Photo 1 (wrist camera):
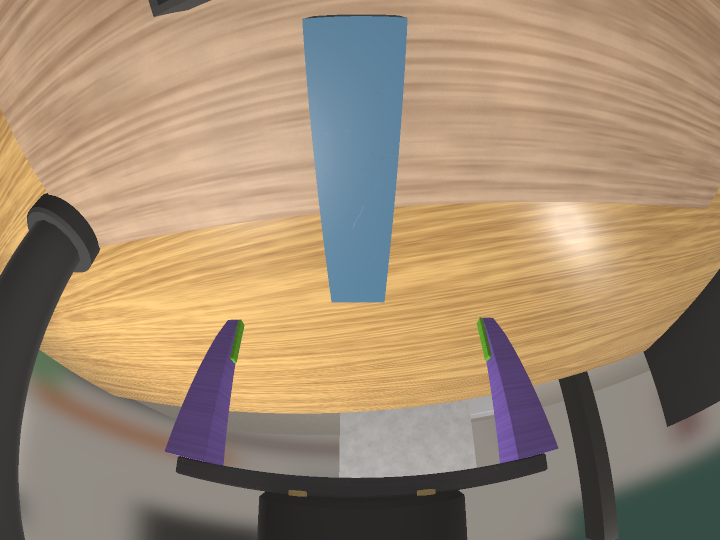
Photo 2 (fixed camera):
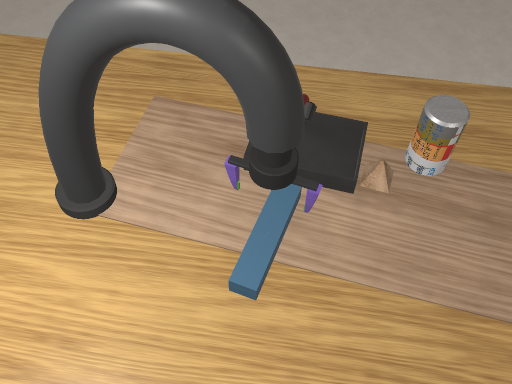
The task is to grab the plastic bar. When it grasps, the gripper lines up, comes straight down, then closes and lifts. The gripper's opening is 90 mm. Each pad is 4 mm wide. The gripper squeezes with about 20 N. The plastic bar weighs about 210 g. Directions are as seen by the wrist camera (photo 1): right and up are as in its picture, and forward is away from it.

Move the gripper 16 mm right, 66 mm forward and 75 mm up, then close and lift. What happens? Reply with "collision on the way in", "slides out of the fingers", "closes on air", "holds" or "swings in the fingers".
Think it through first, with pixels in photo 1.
Open fingertips: [311, 178] and [458, 180]
Their height above the table: 4 mm
Way in: clear.
The fingers overlap it by 26 mm from their tips.
Width at the pads: 39 mm
Once gripped, the pads press on it head-on.
Weight: about 210 g
Center of mass: [356, 186], 2 mm horizontally from the middle of where it's gripped
The pads can hold that.
Answer: holds

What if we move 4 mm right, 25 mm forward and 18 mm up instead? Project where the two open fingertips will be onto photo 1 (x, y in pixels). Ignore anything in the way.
[271, 274] and [467, 272]

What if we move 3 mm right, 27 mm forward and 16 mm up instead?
[269, 278] and [462, 276]

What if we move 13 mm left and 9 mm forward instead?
[223, 317] and [439, 317]

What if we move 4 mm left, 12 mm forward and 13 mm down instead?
[245, 346] and [456, 345]
